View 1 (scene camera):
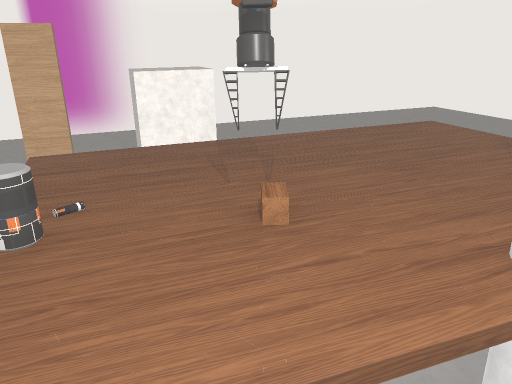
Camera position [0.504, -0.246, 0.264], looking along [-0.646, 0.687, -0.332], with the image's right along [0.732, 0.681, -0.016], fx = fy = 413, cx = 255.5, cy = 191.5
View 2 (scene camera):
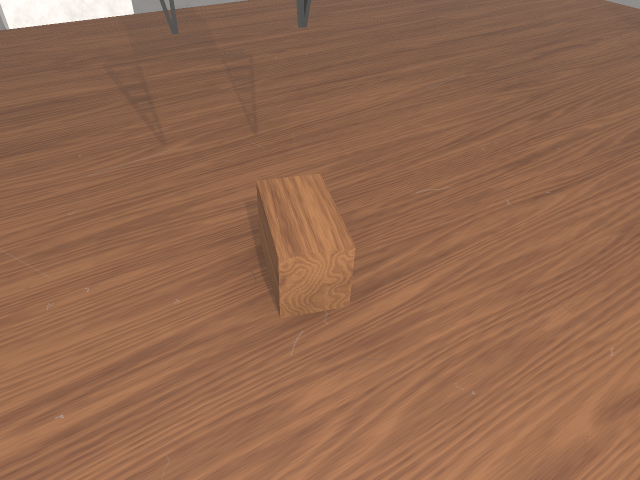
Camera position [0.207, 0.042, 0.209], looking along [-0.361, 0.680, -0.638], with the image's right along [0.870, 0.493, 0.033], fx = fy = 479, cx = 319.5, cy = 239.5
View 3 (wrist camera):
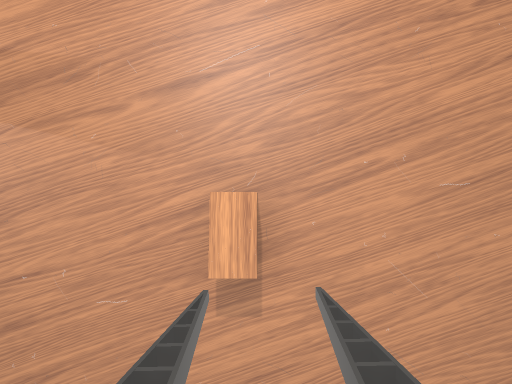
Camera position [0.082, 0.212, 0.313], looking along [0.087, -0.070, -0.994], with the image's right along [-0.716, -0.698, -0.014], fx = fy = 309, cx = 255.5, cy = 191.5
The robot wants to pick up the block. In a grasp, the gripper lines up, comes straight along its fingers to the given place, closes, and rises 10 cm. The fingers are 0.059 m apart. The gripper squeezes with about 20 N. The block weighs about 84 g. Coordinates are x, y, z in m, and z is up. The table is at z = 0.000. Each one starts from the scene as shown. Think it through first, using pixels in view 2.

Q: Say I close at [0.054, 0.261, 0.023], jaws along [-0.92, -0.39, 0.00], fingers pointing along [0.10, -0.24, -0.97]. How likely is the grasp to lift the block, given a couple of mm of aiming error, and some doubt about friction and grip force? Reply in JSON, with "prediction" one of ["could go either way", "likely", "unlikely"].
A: Open fingertips: [228, 195] and [315, 203]
Their height above the table: 0.023 m
Way in: a finger hits the block at [319, 185].
Answer: {"prediction": "unlikely"}

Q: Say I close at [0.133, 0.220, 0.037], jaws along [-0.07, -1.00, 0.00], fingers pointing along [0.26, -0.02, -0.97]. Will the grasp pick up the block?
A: Open fingertips: [321, 291] and [377, 231]
Their height above the table: 0.037 m
Way in: clear.
The fingers overlap it by 0.010 m from their tips.
They meet a corner or a slope.
That's too steep for friction to hold.
Answer: No

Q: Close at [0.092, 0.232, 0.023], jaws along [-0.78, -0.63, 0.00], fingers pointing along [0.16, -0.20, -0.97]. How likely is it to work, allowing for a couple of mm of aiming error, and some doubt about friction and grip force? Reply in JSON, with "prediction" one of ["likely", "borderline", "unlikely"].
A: Open fingertips: [248, 246] and [345, 238]
Their height above the table: 0.023 m
Way in: clear.
The fingers overlap it by 0.025 m from their tips.
Width at the pads: 0.041 m
Once gripped, the pads press on it about 5° from head-on.
Weight: about 84 g
Center of mass: [301, 241]
The pads can hold that.
Answer: {"prediction": "likely"}

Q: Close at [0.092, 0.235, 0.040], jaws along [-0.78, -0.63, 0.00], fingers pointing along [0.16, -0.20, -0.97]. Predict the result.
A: Open fingertips: [250, 221] and [350, 213]
Their height above the table: 0.040 m
Way in: clear.
The fingers overlap it by 0.008 m from their tips.
Width at the pads: 0.041 m
Once gripped, the pads press on it about 5° from head-on.
Weight: about 84 g
Center of mass: [301, 241]
The pads can hold that.
Answer: It's held firmly, and lifts cleanly.

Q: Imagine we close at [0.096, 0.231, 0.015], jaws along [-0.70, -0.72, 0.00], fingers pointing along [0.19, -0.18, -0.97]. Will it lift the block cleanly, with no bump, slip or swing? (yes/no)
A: Open fingertips: [255, 263] and [349, 247]
Their height above the table: 0.015 m
Way in: clear.
The fingers overlap it by 0.033 m from their tips.
Width at the pads: 0.041 m
Once gripped, the pads press on it head-on.
Weight: about 84 g
Center of mass: [301, 241]
The pads can hold that.
Answer: yes

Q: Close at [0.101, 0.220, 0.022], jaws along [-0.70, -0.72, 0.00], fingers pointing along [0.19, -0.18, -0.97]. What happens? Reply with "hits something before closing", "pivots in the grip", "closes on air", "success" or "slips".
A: Open fingertips: [249, 267] and [348, 250]
Their height above the table: 0.022 m
Way in: clear.
The fingers overlap it by 0.025 m from their tips.
Width at the pads: 0.041 m
Once gripped, the pads press on it head-on.
Weight: about 84 g
Center of mass: [301, 241]
The pads can hold that.
Answer: success
